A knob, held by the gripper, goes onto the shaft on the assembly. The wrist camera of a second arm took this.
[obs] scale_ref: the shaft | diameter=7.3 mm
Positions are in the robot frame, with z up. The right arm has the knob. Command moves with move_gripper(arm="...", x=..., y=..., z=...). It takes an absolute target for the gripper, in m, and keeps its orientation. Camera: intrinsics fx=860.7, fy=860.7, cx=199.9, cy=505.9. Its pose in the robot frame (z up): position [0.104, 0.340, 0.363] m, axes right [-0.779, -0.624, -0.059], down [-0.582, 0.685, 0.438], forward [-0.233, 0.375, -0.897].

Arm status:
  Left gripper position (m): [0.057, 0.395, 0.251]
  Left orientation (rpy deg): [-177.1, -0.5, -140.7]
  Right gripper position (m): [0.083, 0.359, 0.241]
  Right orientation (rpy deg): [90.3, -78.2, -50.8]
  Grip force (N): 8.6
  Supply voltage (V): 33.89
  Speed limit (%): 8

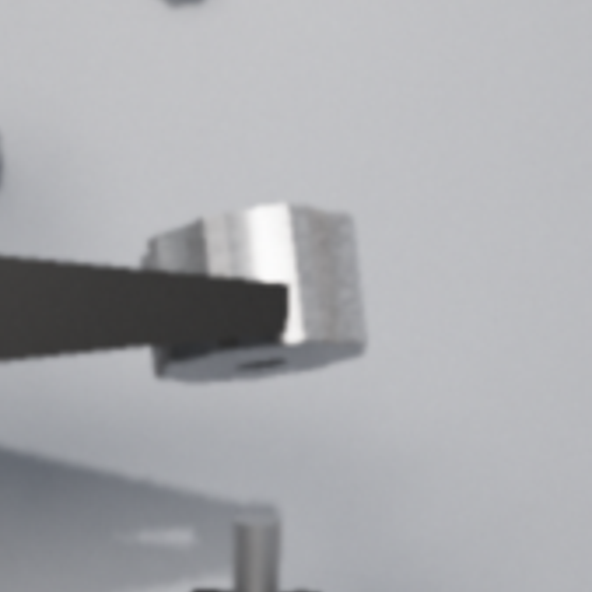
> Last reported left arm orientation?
[-177.1, -0.5, -140.7]
